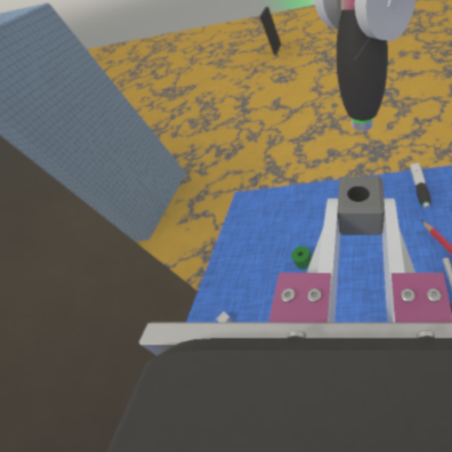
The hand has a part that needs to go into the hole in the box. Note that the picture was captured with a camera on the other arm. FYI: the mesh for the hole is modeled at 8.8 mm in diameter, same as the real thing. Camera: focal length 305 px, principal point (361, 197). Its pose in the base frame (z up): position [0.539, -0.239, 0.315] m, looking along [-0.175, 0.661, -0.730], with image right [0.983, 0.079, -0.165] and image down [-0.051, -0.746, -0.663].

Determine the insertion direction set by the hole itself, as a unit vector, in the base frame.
[-0.16, -0.04, -0.99]
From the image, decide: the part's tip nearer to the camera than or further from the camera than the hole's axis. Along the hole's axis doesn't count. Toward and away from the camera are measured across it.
further
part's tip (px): (362, 125)
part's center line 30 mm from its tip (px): (361, 44)
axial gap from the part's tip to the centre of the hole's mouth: 21.5 mm
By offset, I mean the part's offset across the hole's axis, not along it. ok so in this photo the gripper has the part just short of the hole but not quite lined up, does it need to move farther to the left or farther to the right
farther to the left
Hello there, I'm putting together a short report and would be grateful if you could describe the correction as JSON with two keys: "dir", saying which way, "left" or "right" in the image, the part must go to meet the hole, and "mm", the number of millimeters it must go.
{"dir": "left", "mm": 1.7}
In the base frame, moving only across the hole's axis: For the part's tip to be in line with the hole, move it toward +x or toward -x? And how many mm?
-x, 0.2 mm
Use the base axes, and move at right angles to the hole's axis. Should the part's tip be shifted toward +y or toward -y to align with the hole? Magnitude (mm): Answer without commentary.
-y, 16.7 mm
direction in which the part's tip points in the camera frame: [0.01, 0.70, 0.72]
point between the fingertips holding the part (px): (358, 33)
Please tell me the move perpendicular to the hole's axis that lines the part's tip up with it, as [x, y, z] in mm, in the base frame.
[-0.2, -16.7, 0.7]
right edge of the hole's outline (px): (369, 193)
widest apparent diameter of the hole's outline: 22 px
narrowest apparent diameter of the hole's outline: 15 px
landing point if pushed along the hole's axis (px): (362, 166)
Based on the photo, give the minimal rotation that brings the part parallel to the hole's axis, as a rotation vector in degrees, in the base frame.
[0, 1, 0]
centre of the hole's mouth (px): (358, 193)
